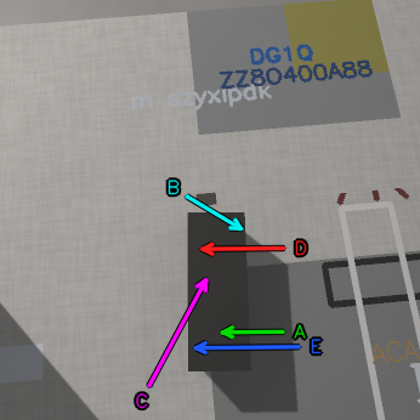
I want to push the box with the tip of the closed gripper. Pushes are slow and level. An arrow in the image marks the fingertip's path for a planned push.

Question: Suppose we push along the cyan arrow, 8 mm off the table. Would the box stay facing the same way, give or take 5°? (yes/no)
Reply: no
